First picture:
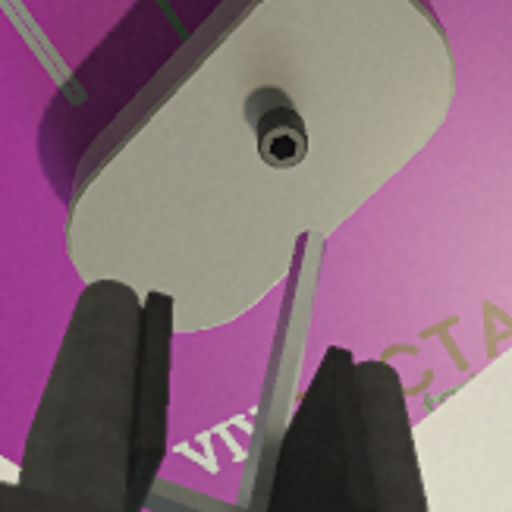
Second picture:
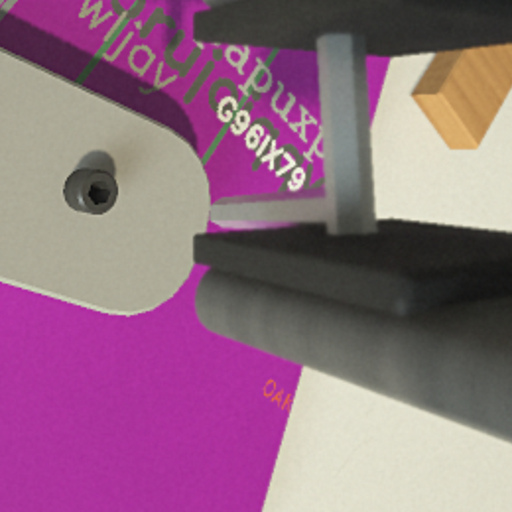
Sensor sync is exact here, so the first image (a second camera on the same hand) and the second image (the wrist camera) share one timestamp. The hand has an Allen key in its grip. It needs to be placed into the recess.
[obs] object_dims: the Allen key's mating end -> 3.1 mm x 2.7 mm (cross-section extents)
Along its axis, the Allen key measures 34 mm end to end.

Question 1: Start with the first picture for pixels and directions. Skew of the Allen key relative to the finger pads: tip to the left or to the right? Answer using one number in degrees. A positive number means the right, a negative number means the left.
+5.8
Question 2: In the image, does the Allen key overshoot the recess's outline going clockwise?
No.
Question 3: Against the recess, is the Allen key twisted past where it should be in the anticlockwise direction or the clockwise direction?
anticlockwise
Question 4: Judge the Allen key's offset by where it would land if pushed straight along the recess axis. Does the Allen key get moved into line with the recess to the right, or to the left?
left
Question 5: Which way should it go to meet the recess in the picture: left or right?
Left
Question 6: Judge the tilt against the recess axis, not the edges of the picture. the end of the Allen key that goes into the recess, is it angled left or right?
right
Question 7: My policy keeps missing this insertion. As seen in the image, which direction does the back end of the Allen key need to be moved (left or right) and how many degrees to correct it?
Right, 15.5 degrees
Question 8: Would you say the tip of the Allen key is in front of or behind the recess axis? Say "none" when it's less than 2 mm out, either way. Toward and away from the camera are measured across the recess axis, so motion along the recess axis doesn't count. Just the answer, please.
none
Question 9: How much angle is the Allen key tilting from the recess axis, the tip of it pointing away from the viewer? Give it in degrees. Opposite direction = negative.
-15.2
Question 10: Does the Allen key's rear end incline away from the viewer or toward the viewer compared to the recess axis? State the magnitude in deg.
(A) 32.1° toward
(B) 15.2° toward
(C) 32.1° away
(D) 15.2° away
D
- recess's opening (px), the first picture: (283, 147)
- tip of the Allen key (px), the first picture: (312, 239)
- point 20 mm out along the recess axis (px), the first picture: (295, 233)
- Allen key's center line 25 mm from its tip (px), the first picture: (265, 454)
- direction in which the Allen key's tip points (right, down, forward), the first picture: [0.21, -0.71, 0.67]
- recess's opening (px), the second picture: (99, 192)
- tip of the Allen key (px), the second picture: (221, 212)
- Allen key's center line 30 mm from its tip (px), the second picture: (338, 209)
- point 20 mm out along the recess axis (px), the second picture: (184, 204)
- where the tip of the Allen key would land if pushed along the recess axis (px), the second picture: (113, 196)
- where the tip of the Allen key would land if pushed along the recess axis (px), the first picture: (294, 134)
